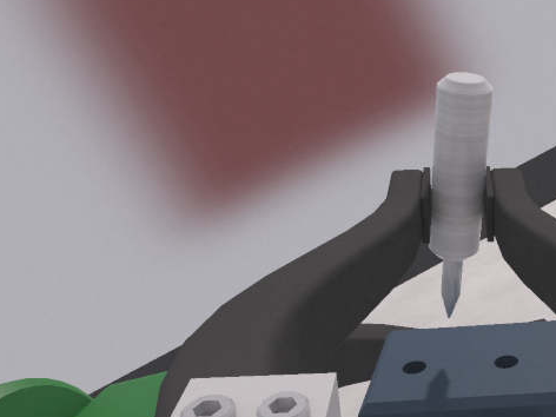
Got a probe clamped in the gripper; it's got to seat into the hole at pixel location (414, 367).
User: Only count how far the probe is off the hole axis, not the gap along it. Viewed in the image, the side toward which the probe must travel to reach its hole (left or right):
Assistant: Left
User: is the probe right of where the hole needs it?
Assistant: yes
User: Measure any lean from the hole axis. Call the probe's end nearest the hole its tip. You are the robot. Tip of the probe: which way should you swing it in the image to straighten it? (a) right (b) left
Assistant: a
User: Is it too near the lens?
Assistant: No
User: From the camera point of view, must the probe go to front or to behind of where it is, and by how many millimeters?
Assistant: To front, 4.6 mm
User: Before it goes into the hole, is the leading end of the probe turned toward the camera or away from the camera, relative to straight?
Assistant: away
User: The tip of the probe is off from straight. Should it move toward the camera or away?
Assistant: toward
